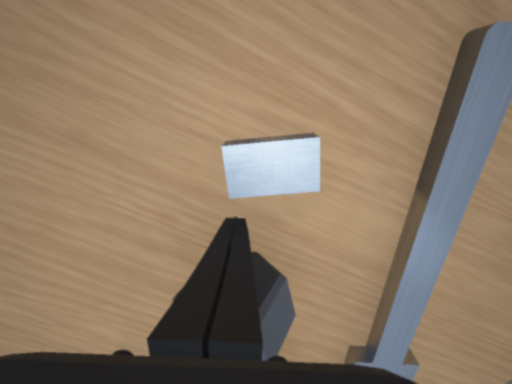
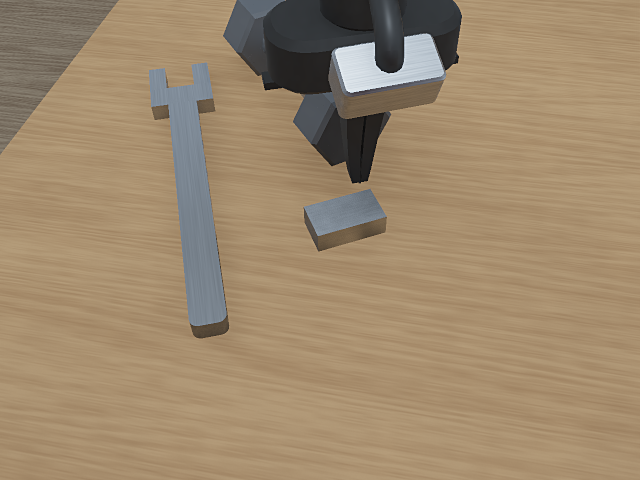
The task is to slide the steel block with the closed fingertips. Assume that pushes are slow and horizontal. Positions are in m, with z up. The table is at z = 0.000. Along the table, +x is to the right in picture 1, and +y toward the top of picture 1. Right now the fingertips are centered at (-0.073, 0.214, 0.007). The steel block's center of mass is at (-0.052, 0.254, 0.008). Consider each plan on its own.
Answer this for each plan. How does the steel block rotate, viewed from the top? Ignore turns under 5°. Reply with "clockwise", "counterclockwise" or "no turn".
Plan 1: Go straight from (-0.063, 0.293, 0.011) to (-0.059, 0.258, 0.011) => counterclockwise
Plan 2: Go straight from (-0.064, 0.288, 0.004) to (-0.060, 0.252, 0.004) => counterclockwise
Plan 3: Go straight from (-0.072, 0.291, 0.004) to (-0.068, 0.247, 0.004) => counterclockwise
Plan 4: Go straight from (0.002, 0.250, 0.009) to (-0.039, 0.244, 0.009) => clockwise
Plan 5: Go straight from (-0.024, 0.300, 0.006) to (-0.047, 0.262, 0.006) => clockwise
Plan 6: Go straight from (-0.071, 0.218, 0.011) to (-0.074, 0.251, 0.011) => clockwise
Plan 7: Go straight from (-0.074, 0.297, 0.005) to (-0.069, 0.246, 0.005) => counterclockwise
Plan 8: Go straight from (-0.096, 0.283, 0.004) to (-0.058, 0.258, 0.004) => counterclockwise
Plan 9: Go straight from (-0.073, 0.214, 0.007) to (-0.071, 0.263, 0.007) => clockwise
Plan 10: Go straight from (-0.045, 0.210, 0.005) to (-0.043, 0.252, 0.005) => counterclockwise
